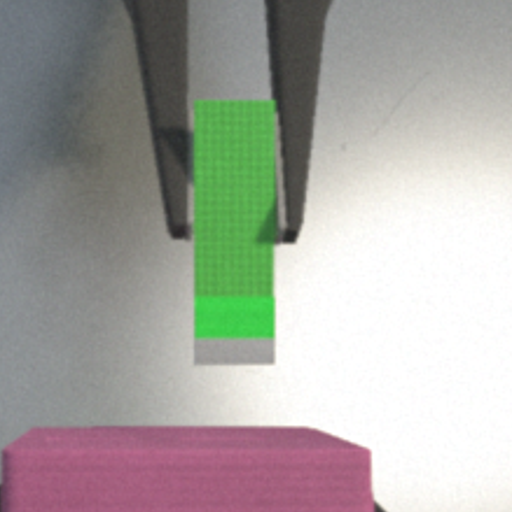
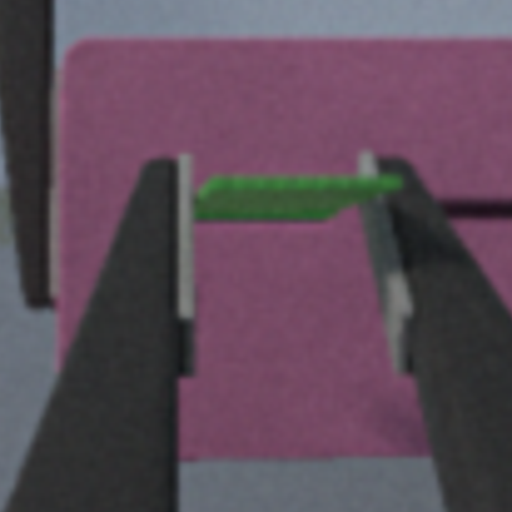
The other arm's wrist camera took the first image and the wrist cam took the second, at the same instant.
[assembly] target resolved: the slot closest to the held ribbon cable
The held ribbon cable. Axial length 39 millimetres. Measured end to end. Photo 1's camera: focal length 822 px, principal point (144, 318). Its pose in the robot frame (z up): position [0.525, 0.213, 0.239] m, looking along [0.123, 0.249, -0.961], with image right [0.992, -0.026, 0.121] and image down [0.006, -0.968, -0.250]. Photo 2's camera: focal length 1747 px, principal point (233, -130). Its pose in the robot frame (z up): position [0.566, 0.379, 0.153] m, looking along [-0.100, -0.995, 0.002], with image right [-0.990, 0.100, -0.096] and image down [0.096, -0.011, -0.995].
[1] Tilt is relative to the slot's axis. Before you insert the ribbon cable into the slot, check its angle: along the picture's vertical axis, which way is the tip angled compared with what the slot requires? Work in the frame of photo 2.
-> Down
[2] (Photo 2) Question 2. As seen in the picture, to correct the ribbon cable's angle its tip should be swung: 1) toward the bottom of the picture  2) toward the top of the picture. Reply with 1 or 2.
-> 2
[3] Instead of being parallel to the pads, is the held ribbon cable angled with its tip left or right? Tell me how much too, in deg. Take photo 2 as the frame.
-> 3 deg left
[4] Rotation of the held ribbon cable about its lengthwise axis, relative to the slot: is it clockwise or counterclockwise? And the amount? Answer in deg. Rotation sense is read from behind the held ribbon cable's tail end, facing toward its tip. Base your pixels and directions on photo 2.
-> 0 deg
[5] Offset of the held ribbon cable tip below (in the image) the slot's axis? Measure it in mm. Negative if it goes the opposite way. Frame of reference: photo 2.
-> 0.5
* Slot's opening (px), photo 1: (224, 438)
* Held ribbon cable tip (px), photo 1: (234, 365)
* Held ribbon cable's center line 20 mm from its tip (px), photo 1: (234, 228)
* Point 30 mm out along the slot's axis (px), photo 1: (223, 232)
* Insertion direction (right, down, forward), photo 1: [0.00, 1.00, -0.05]
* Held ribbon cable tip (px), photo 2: (250, 215)
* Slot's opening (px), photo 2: (257, 212)
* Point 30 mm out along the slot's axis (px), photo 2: (295, 202)
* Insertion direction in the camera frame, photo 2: [-0.08, 0.21, 0.97]
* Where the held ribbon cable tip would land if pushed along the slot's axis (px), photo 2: (240, 217)
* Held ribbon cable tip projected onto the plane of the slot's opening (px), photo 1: (235, 437)
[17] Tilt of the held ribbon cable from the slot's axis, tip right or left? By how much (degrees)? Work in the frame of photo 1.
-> 0 deg
